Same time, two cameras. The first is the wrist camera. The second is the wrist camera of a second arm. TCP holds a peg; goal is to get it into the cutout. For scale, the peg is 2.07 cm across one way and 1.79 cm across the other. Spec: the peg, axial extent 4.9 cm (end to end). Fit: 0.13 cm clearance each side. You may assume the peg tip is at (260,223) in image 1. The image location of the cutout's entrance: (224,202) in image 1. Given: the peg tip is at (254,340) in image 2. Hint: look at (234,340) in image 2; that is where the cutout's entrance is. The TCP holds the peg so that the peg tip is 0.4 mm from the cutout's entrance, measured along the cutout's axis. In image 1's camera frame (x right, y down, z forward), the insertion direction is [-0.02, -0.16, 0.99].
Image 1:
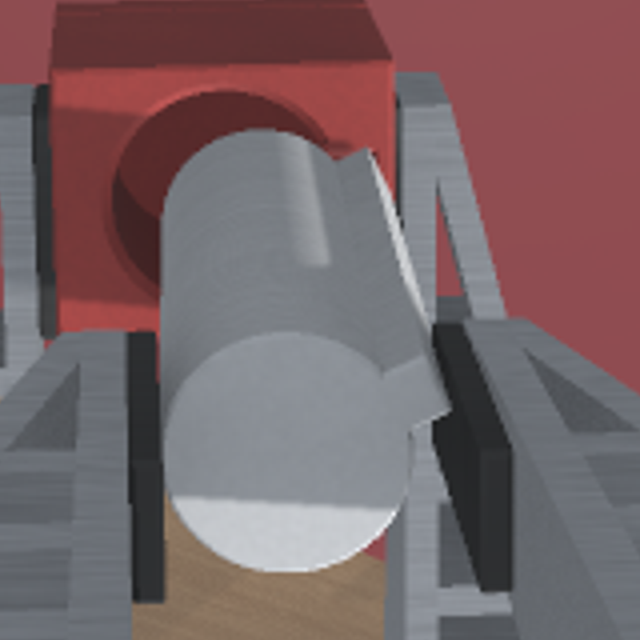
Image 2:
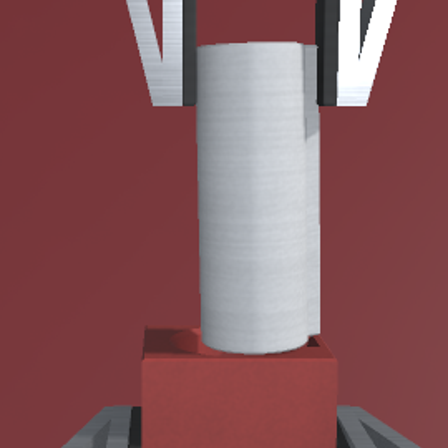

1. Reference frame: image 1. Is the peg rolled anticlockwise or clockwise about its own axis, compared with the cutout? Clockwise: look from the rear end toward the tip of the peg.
Anticlockwise

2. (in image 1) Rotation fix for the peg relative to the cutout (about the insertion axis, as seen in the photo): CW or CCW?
CW

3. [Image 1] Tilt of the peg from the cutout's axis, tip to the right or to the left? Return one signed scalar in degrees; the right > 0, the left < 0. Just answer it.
2

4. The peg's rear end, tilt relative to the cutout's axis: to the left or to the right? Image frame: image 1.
Left

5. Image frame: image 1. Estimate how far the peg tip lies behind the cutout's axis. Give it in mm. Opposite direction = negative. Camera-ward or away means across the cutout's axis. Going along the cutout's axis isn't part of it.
2

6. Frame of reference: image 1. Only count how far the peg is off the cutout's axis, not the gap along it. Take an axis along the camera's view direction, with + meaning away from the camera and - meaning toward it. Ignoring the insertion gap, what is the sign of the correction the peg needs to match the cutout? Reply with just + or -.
-

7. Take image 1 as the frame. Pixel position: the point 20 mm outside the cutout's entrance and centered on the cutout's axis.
(235,277)

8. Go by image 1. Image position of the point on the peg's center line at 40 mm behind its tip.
(280,402)

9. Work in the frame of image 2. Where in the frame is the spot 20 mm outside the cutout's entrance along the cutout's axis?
(235,224)

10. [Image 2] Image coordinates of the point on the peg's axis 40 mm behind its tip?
(250,102)

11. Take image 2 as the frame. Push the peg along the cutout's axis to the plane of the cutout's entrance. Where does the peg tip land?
(254,343)

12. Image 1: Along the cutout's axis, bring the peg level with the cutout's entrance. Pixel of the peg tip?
(260,222)
